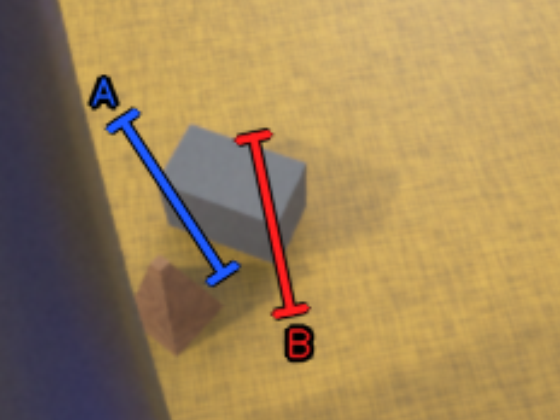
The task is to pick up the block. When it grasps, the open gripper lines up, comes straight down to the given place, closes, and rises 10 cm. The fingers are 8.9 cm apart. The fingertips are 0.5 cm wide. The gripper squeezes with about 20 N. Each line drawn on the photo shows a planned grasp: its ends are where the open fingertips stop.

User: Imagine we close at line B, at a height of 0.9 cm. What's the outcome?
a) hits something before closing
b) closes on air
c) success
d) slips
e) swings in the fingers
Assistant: c
